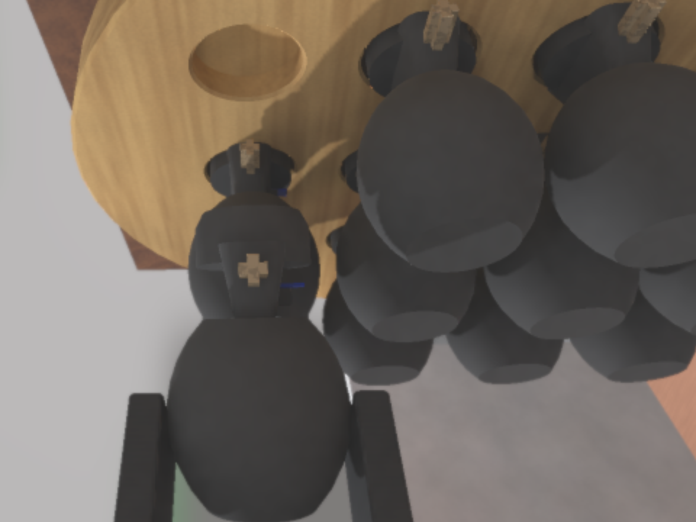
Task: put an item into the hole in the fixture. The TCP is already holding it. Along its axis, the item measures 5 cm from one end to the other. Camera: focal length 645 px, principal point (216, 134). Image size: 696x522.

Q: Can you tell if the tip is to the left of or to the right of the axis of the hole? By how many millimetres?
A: 0 mm

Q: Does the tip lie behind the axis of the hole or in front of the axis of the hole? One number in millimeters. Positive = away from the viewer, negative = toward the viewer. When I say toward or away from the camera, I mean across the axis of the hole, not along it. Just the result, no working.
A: +6

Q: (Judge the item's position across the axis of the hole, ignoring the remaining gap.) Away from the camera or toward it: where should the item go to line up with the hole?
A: Toward it

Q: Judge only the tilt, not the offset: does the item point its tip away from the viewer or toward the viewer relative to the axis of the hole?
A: toward

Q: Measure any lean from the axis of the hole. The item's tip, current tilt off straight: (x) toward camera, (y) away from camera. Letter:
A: x

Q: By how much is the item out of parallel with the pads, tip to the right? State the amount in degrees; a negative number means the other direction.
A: -0.3

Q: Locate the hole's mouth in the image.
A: (247, 65)

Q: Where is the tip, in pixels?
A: (251, 213)

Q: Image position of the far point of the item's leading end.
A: (251, 221)

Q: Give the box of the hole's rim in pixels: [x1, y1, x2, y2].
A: [191, 26, 302, 99]

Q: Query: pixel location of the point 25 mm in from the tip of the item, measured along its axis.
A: (256, 349)

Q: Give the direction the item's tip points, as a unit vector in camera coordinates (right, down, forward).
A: [-0.02, -0.96, 0.28]

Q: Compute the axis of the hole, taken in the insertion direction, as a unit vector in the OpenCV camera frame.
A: [0.00, -0.82, 0.57]

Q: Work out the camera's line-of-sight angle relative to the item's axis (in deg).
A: 80.7

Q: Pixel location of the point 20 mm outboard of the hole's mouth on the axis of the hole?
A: (249, 142)

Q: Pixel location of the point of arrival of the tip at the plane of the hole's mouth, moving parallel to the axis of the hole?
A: (246, 81)
